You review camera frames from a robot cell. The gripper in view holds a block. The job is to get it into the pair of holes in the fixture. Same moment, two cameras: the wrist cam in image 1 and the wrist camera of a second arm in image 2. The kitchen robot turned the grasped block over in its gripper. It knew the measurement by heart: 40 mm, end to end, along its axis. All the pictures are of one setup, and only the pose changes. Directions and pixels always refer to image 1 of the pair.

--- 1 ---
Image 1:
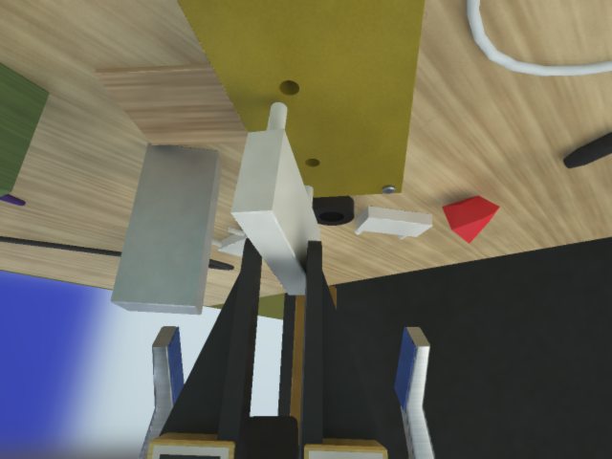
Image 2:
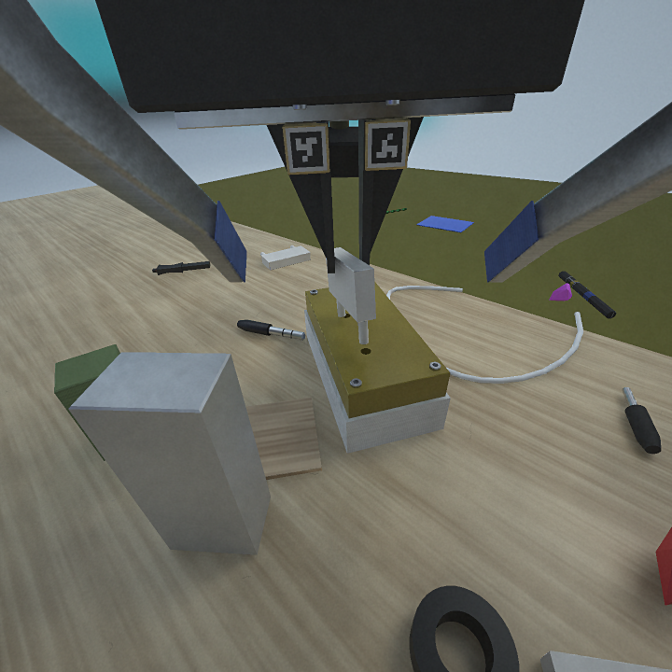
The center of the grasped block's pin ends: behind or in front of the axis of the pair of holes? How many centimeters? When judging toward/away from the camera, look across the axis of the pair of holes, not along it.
behind, 0.46 cm
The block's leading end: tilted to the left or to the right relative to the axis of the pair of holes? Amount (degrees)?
right, 3 degrees
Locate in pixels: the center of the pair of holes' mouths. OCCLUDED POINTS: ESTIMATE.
[302, 130]
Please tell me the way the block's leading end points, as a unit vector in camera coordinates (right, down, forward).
[0.08, -0.86, 0.50]
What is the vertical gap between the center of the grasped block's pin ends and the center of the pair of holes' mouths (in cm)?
0.56 cm

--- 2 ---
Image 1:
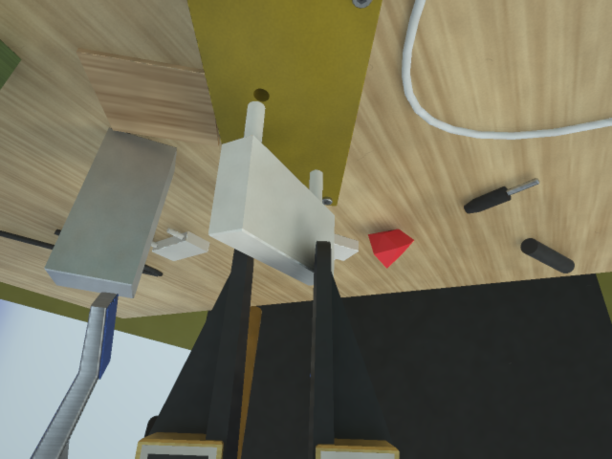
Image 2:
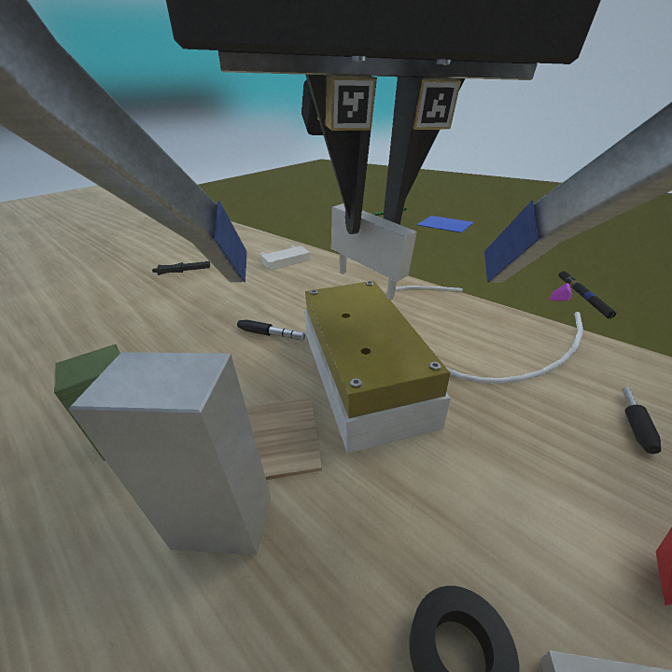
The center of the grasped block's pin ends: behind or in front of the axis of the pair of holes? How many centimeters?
in front, 1.99 cm
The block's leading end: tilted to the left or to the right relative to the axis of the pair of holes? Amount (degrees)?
left, 3 degrees
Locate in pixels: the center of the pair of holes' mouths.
[264, 134]
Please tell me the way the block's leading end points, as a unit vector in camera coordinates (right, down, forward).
[0.04, -0.93, 0.38]
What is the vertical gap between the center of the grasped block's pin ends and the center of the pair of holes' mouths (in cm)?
1.97 cm

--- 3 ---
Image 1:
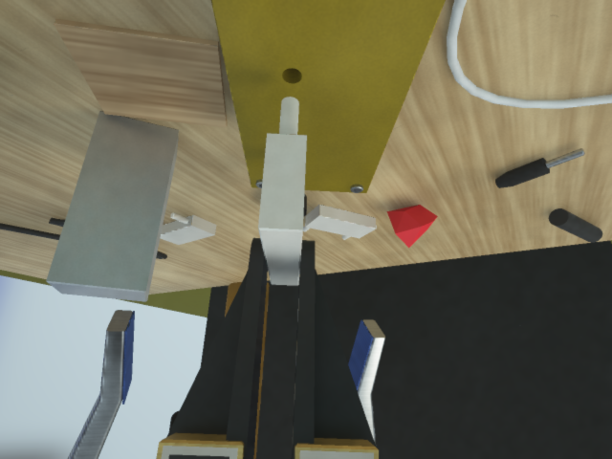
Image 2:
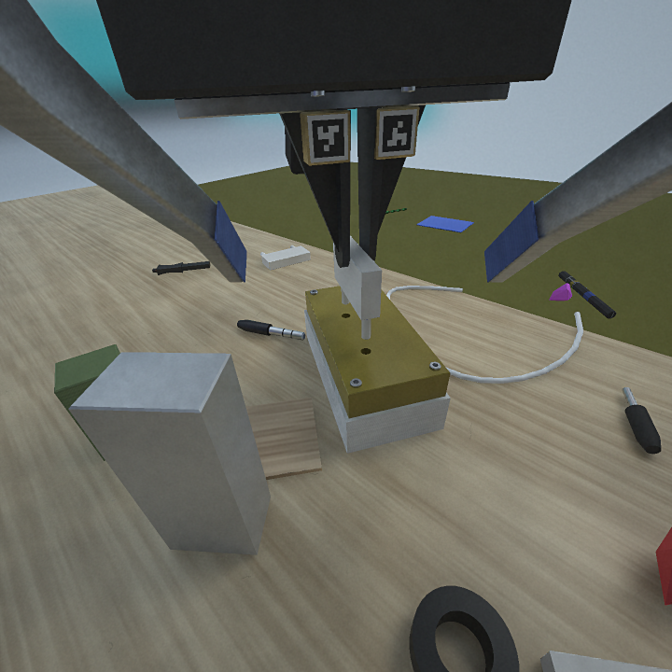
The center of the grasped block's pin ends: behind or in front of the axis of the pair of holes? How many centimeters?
0.00 cm
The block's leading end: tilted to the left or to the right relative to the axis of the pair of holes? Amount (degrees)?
0 degrees
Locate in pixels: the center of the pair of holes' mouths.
[292, 120]
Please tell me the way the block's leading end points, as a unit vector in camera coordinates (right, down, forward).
[0.04, -0.93, 0.38]
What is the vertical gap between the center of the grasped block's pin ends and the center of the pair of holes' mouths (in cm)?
0.89 cm
